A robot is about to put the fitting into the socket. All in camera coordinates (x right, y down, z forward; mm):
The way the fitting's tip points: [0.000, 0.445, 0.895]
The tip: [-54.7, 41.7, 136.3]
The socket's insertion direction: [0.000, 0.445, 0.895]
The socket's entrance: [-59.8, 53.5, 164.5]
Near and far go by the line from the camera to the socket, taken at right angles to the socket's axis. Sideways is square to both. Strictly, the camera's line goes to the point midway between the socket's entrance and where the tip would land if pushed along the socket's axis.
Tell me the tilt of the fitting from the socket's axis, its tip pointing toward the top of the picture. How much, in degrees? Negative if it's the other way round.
0
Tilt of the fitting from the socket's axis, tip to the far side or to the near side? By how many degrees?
0°
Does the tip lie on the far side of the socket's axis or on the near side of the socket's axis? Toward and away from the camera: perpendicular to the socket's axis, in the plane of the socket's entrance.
near side
